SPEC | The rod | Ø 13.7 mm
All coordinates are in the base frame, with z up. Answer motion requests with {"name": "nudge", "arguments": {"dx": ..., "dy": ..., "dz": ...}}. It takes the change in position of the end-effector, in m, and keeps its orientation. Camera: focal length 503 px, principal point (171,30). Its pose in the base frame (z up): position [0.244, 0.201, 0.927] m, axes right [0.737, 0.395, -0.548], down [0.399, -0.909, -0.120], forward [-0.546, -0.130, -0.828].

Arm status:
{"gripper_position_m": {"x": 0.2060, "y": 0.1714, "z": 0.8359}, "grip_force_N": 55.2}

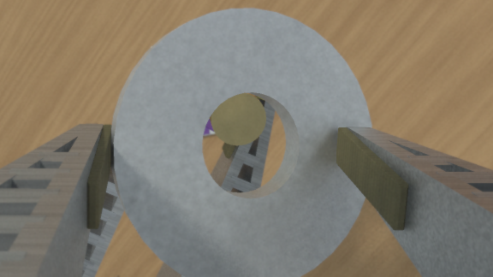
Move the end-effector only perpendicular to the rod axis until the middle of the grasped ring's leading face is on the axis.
{"name": "nudge", "arguments": {"dx": 0.0031, "dy": -0.0011, "dz": -0.0025}}
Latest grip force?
55.2 N
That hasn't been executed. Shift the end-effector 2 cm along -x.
{"name": "nudge", "arguments": {"dx": -0.0200, "dy": 0.0000, "dz": 0.0000}}
